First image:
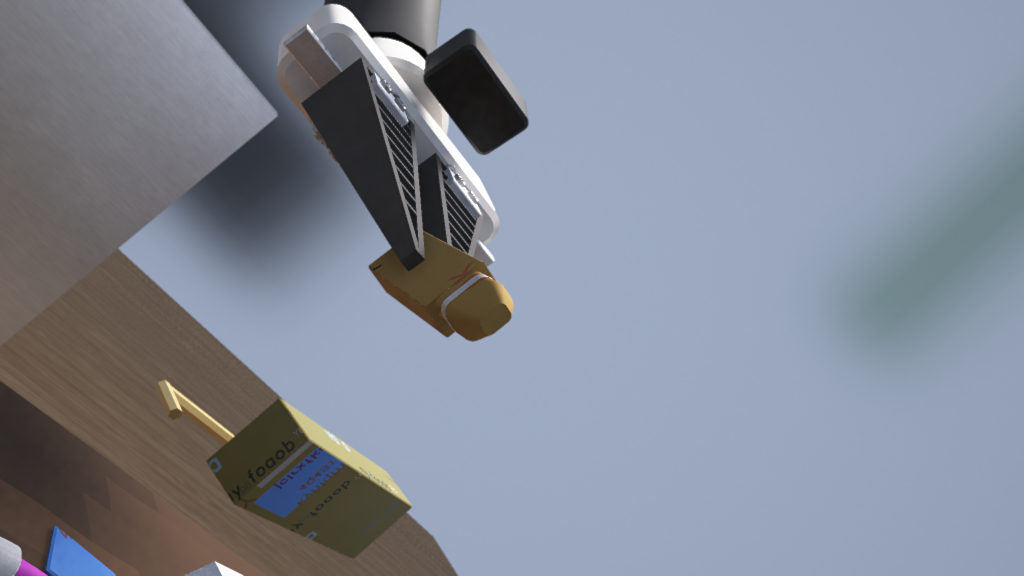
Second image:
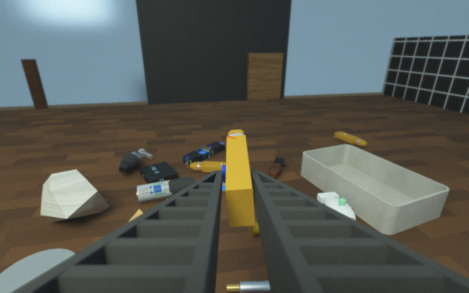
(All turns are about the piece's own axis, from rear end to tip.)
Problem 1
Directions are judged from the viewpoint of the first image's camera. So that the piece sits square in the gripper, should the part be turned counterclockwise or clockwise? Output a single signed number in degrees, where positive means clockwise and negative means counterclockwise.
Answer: -5

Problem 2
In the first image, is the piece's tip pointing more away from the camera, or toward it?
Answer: toward

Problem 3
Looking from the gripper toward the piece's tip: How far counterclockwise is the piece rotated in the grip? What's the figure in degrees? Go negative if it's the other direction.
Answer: 5

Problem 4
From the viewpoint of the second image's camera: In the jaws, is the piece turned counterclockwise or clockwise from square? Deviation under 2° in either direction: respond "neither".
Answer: counterclockwise
